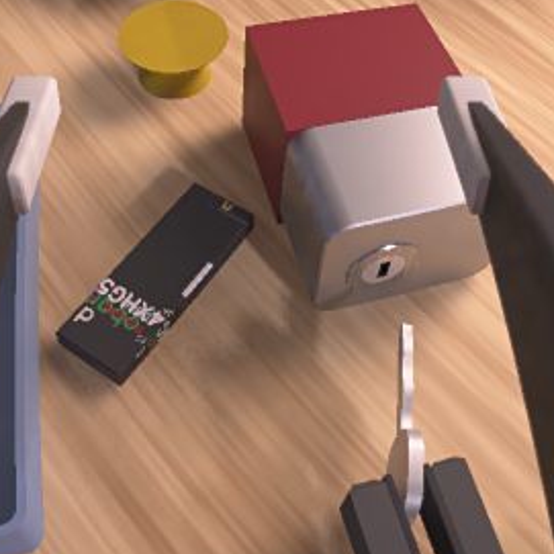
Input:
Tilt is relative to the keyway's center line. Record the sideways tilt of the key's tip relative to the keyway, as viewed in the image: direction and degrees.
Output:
Right, 20°
